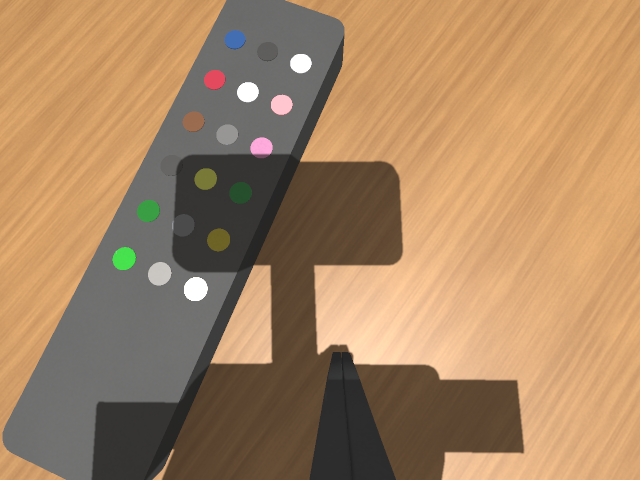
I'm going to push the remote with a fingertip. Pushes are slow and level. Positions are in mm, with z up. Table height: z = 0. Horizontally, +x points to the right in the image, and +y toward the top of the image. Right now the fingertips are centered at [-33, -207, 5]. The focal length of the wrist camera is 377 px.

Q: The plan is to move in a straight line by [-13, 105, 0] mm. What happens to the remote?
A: It slides, and turns counterclockwise by about 10° (seen from above).

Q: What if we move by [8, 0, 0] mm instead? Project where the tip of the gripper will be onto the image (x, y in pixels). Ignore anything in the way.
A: [366, 360]
